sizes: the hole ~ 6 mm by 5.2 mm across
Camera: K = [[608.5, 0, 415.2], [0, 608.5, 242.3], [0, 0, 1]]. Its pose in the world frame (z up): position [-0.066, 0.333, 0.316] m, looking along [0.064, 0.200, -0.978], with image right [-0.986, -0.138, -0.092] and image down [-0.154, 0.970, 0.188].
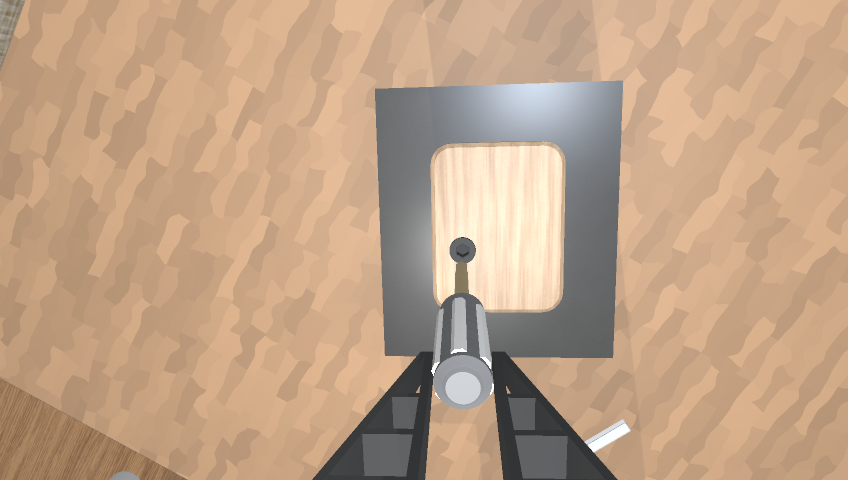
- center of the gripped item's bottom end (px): (461, 266)
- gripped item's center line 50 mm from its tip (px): (461, 307)
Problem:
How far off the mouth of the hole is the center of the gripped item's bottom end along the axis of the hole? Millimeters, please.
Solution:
Can't tell exactly from nearly end-on: about 0 to 28 mm. A side view would help.
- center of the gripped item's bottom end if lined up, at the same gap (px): (461, 262)
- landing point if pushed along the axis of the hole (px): (462, 255)
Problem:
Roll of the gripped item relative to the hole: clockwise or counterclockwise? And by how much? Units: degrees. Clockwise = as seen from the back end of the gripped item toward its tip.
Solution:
0°
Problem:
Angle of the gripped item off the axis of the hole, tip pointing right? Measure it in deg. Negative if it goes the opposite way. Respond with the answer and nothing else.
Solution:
-1
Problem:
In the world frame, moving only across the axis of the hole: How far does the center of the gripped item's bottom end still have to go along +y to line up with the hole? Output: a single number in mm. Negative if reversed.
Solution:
-2
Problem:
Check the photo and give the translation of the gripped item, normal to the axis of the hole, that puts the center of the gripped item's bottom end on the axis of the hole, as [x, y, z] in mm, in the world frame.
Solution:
[0.2, -1.9, 0.0]
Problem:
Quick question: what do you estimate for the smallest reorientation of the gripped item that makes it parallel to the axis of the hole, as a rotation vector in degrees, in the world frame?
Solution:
[2, 2, 0]
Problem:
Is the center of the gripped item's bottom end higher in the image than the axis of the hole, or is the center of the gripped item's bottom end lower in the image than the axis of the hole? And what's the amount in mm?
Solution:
lower, 2 mm
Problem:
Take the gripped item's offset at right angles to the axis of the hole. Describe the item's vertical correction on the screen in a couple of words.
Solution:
Move it up
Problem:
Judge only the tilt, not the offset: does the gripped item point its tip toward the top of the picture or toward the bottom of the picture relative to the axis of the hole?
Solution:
up
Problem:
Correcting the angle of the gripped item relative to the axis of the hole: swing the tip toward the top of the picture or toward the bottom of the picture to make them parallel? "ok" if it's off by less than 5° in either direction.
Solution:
ok
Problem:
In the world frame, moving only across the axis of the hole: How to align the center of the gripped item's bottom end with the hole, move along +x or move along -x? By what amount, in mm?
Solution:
0 mm
